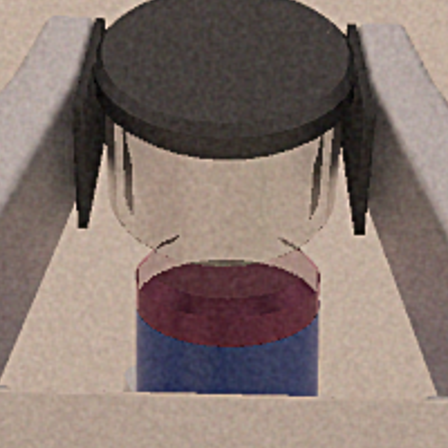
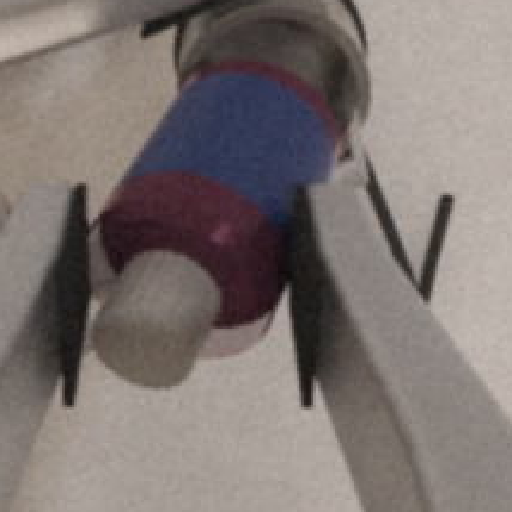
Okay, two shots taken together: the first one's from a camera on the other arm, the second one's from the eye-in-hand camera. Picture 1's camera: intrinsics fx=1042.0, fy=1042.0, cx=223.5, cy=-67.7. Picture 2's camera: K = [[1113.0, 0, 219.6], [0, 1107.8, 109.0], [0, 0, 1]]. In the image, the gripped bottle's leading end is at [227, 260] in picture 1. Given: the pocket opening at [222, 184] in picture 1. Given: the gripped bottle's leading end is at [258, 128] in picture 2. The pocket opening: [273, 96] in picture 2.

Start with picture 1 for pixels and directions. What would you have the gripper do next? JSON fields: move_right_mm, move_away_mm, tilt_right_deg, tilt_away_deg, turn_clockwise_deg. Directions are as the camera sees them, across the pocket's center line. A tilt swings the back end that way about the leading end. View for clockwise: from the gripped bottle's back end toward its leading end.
{"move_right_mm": -1.2, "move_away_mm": 3.0, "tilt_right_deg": -1, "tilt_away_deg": 19, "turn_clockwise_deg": 0}
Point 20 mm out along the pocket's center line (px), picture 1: [219, 278]
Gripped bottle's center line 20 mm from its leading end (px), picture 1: [226, 377]
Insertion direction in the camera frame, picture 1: [0.02, -0.89, -0.45]
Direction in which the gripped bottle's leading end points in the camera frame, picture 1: [0.01, -0.99, -0.12]
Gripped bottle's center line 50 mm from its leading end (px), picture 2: [156, 320]
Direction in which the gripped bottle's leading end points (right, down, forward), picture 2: [0.31, -0.52, 0.79]
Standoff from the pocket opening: 13 mm
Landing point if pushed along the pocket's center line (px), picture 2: [256, 97]
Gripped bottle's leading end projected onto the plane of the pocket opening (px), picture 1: [229, 197]
